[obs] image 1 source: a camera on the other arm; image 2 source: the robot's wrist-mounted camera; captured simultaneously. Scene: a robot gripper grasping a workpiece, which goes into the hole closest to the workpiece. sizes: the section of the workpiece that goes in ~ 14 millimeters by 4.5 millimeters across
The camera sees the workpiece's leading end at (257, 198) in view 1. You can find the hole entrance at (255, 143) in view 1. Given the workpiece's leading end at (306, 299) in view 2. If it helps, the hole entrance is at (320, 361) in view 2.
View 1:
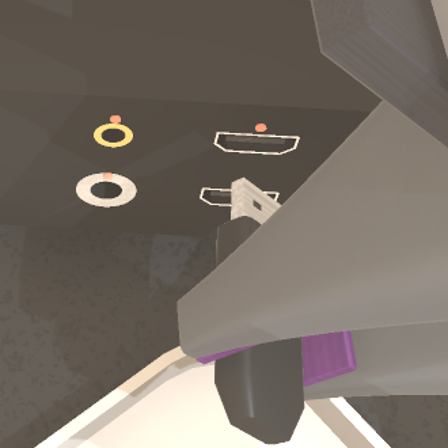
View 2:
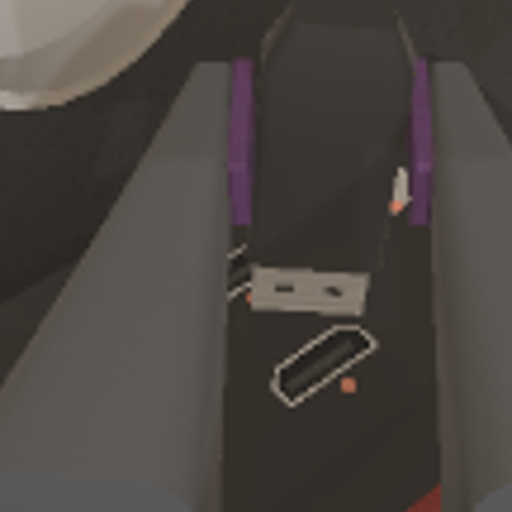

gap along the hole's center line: 10 mm
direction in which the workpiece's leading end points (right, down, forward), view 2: [-0.10, 0.73, 0.67]
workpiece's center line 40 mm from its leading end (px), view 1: (260, 401)
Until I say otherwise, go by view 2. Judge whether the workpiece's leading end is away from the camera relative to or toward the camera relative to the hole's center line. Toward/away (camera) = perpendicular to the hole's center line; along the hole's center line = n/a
away
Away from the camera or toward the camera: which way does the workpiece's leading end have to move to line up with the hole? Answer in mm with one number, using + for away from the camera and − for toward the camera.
-2
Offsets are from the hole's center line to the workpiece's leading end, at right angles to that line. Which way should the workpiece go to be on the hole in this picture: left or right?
right
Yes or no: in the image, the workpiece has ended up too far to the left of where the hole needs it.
Yes
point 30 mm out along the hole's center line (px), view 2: (331, 204)
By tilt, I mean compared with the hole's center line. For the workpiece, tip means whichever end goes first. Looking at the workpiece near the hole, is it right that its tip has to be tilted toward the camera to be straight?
No
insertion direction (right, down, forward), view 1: [0.07, -0.80, 0.60]
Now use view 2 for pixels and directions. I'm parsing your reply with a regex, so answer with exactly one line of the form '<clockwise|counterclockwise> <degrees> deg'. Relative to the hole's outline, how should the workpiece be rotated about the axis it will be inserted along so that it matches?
counterclockwise 42 deg
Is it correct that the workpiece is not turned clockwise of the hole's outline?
No
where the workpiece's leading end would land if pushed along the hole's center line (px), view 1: (254, 153)
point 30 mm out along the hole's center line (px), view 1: (267, 284)
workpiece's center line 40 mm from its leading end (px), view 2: (340, 51)
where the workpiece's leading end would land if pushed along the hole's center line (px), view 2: (303, 348)
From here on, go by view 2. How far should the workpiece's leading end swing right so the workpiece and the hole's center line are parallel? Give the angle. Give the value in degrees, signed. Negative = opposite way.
3
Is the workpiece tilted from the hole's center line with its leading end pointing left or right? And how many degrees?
left, 3°
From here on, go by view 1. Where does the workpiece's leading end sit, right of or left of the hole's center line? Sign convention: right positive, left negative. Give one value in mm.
0
